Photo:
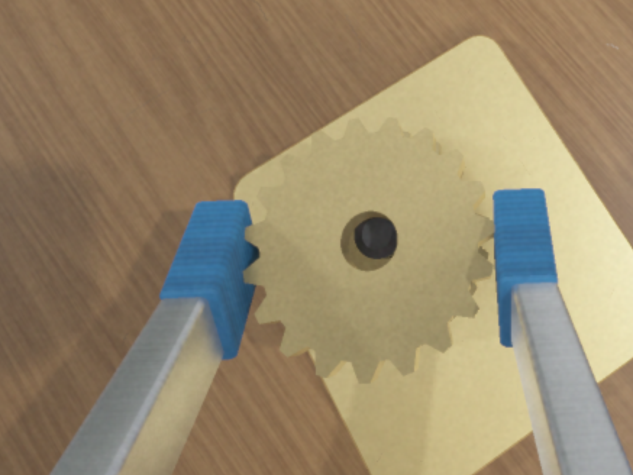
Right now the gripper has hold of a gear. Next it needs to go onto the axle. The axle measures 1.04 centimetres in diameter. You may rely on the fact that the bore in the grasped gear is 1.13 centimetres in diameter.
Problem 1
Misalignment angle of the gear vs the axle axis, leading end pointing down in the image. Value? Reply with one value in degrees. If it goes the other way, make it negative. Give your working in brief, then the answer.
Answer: Leading end at [375, 245]
10 mm back along its center line: [368, 240]
If it were straight, that would be at [368, 246]
The difference has a component of 5.6 px up in the image
At about 5.42 px/mm, that's 5.6 / 5.42 = 1.0 mm
Its rear end leans asin(1.0 / 10) = 6° that way, so its leading end points down in the image
Final answer: 6
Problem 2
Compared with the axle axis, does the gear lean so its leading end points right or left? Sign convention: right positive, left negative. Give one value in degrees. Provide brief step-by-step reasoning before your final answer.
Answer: Leading end at [375, 245]
10 mm back along its center line: [368, 240]
If it were straight, that would be at [368, 246]
The difference has a component of 0.3 px left
At about 5.12 px/mm, that's 0.3 / 5.12 = 0.1 mm
Its rear end leans asin(0.1 / 10) = 1° that way, so its leading end points right
Final answer: 1
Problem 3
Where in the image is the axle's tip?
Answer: [376, 233]
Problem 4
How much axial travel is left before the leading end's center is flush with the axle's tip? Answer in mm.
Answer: Hard to tell from nearly end-on: probably 0 to 12 mm. A side view would help.
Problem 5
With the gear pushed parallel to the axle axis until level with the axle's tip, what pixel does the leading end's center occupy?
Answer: [378, 244]
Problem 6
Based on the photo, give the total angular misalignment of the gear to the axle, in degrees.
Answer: 6
